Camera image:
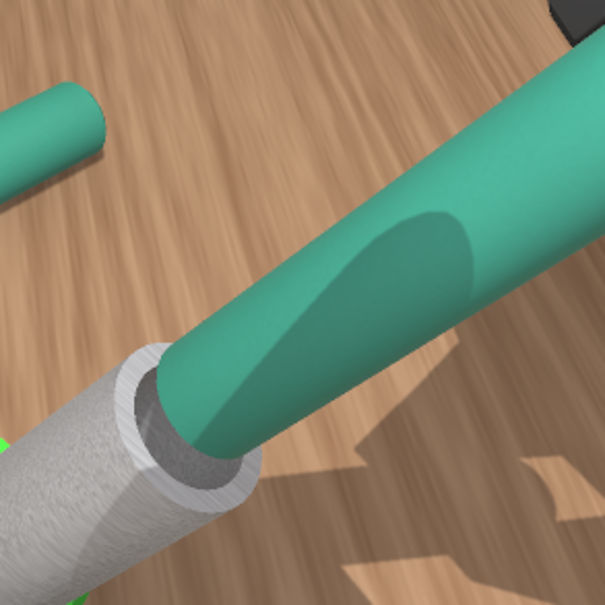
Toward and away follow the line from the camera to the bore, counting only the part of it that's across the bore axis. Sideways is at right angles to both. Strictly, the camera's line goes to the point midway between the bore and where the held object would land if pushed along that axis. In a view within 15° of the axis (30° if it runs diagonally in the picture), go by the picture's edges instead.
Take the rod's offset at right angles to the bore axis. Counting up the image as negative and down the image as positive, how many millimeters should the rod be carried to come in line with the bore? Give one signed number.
+1 mm

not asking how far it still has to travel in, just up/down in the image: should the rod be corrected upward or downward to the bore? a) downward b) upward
a

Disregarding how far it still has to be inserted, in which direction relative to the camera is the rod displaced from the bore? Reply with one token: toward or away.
away
